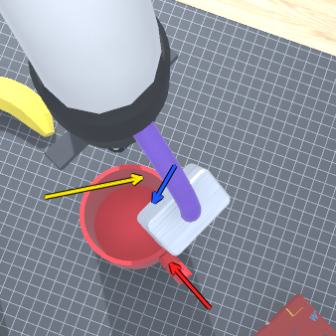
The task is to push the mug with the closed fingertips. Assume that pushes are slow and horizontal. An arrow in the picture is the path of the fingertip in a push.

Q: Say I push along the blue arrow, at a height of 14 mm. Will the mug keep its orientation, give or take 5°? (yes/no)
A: yes
